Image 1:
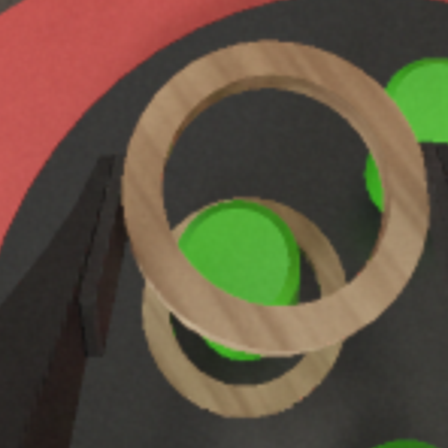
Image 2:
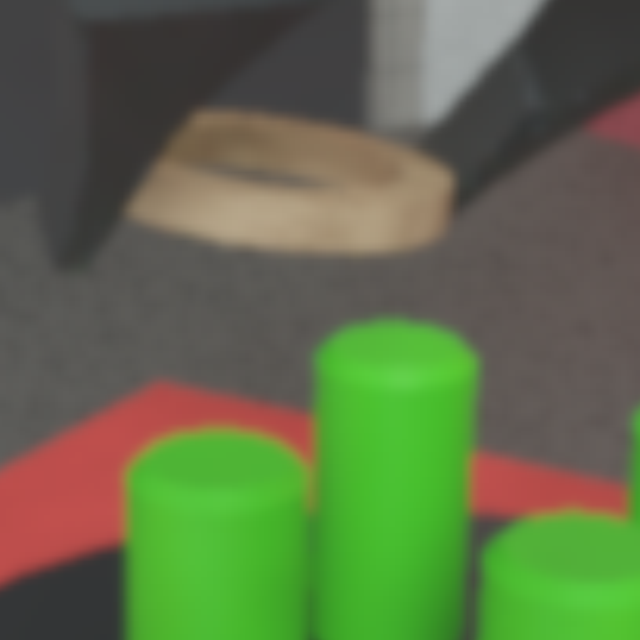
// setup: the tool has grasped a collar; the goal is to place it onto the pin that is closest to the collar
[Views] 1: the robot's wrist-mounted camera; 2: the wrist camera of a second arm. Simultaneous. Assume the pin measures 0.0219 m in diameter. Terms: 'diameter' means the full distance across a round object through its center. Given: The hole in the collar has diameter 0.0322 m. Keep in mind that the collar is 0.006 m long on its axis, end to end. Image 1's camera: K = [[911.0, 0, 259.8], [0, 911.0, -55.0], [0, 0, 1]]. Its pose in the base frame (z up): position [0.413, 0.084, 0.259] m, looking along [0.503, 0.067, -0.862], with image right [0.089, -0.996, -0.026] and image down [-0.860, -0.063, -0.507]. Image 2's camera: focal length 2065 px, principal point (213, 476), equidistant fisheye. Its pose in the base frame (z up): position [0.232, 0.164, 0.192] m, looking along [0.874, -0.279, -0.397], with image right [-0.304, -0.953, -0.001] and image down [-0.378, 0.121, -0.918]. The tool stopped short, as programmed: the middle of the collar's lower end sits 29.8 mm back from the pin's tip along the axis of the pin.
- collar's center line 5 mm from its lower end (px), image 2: (267, 158)
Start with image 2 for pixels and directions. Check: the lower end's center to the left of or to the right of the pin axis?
right
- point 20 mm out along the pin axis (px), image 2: (218, 297)
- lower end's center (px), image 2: (261, 200)
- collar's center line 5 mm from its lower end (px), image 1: (277, 184)
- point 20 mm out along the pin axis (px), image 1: (229, 233)
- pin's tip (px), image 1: (236, 261)
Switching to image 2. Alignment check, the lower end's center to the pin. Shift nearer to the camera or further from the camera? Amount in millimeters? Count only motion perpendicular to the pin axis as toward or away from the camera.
nearer, 5.8 mm
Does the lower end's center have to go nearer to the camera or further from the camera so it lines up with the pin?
nearer
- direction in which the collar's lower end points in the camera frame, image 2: [-0.12, 0.93, 0.36]
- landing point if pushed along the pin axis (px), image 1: (275, 240)
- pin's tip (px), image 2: (218, 459)
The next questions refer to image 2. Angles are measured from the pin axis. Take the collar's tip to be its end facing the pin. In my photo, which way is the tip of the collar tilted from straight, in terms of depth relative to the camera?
Toward the camera
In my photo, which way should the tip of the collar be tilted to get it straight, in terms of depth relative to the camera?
Away from the camera
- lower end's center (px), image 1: (273, 193)
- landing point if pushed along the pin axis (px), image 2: (259, 440)
